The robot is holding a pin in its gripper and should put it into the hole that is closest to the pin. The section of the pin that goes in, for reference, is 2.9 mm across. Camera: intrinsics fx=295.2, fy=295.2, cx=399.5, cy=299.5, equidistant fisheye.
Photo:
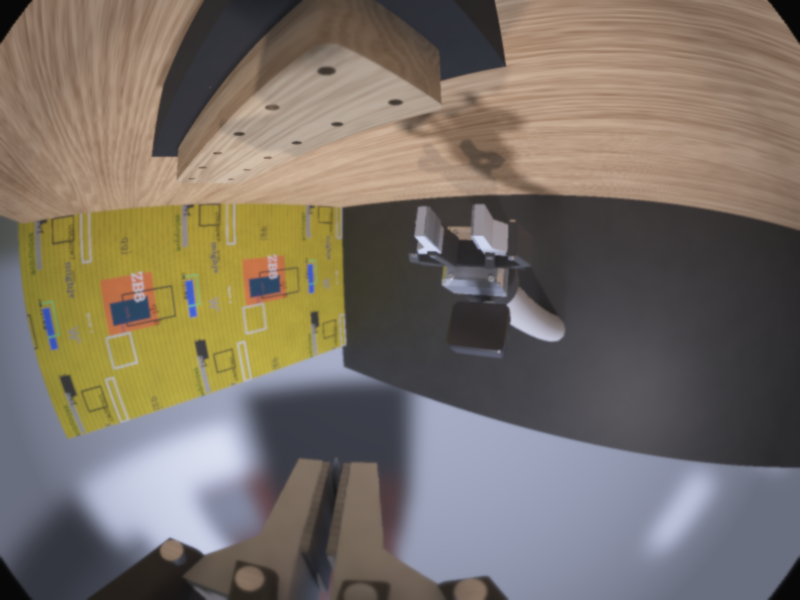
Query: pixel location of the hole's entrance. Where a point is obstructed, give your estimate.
[326, 71]
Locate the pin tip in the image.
[336, 458]
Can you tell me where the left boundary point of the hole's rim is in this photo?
[317, 71]
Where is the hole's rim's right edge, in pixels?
[336, 71]
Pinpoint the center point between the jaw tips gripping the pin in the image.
[341, 490]
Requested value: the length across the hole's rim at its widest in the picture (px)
19 px
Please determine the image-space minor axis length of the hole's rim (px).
9 px
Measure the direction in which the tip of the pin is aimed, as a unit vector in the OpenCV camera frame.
[0.02, -0.99, -0.15]
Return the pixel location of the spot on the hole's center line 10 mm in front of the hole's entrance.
[323, 115]
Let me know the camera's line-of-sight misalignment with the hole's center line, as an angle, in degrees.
58 degrees
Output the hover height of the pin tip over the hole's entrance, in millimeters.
77.9 mm
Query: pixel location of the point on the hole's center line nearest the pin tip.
[338, 449]
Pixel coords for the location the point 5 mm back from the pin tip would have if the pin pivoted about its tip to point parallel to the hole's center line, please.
[338, 474]
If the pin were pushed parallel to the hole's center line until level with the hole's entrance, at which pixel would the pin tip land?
[322, 63]
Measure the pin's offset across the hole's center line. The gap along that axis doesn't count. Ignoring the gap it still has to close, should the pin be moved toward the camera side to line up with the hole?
No
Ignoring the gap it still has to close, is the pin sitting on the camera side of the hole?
Yes
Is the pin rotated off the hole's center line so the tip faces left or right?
right
